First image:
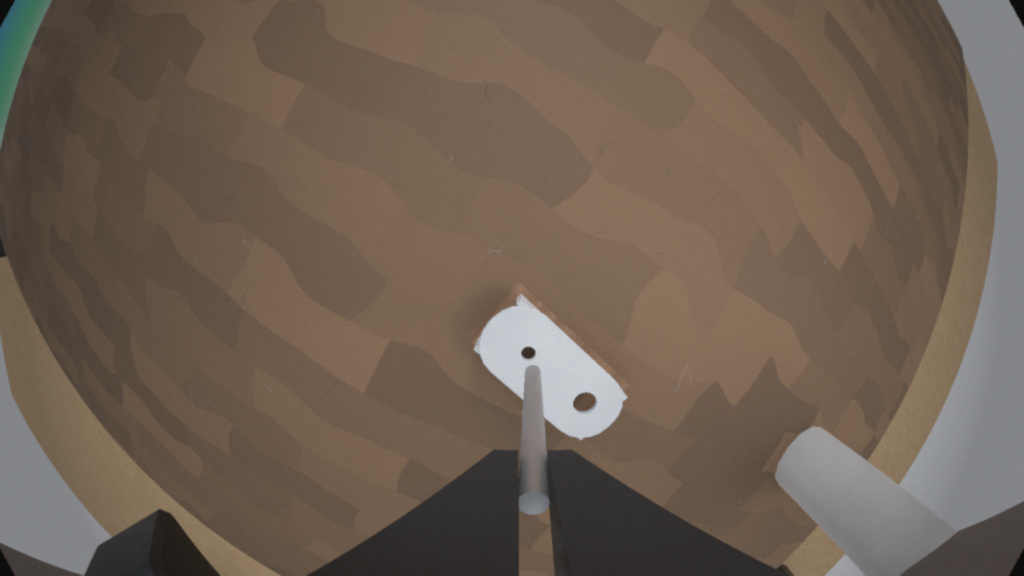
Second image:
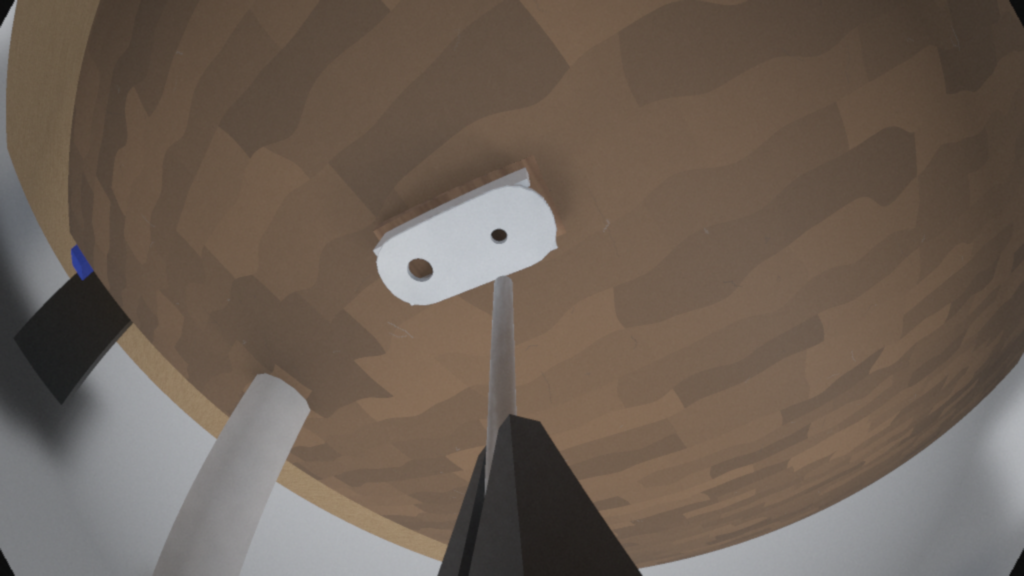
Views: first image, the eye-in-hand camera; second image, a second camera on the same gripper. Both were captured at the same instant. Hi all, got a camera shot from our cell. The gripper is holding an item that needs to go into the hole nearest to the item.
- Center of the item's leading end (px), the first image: [532, 372]
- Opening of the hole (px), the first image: [528, 353]
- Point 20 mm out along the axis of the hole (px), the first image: [529, 369]
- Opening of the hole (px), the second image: [499, 236]
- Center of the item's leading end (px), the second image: [503, 283]
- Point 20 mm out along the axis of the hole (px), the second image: [497, 261]
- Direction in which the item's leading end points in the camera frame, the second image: [-0.01, -0.52, 0.85]
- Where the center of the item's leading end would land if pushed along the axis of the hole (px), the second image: [505, 240]
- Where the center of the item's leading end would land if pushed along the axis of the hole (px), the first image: [529, 347]
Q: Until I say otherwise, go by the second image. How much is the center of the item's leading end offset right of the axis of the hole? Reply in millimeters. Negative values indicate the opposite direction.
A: 2
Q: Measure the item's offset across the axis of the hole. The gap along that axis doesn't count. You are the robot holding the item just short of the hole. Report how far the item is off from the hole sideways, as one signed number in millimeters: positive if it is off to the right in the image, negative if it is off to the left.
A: +2 mm
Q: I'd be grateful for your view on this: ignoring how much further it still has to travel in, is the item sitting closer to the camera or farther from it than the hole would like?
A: farther
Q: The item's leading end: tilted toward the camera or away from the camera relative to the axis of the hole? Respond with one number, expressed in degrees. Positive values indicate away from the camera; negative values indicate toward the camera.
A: 2
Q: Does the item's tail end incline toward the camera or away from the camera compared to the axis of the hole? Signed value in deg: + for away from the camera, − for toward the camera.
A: -2
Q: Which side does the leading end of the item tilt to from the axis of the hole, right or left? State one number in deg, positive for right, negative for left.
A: -1
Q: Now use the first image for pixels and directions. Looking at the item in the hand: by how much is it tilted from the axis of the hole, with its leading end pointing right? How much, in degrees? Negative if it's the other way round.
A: 2
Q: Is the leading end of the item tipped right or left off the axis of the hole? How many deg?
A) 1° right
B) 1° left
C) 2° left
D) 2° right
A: D
